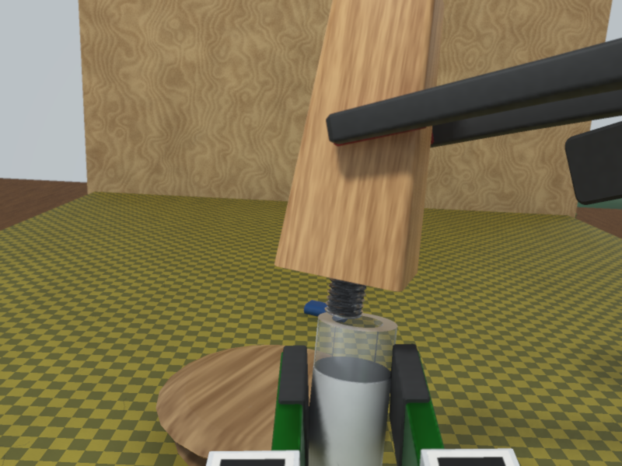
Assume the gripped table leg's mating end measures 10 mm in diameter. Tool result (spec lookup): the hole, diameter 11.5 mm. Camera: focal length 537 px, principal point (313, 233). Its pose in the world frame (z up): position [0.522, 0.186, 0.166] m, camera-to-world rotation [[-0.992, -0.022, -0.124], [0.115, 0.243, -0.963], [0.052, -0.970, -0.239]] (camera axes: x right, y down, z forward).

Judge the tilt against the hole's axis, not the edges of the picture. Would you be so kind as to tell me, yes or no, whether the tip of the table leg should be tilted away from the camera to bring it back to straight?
No

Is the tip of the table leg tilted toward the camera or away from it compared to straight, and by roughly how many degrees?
Away from the camera, 3°

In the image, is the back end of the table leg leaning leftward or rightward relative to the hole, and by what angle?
Rightward, 3°

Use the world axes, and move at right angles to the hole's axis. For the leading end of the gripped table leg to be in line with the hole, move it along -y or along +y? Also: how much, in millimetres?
2.1 mm -y

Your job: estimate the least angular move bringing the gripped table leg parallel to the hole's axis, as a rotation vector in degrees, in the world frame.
[4, 2, 1]

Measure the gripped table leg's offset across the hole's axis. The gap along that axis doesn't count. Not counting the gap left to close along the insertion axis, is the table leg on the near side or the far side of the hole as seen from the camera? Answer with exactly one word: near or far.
near

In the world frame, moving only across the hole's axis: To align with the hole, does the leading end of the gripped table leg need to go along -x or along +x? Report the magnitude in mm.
4.5 mm -x

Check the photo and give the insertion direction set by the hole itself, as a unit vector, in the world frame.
[0.06, 0.16, -0.99]

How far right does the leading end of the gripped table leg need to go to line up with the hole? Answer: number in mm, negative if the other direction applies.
3.9

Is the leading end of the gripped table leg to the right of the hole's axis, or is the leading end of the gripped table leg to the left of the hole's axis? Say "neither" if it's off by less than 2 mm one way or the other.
left
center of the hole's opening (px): (357, 320)
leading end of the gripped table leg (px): (343, 313)
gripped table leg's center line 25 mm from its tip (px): (358, 218)
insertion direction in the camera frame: [-0.10, 0.99, 0.08]
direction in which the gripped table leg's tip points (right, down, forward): [-0.14, 0.98, 0.14]
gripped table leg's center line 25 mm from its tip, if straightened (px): (353, 217)
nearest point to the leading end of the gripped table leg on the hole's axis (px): (358, 312)
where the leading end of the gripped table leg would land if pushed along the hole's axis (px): (342, 321)
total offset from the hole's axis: 5.0 mm
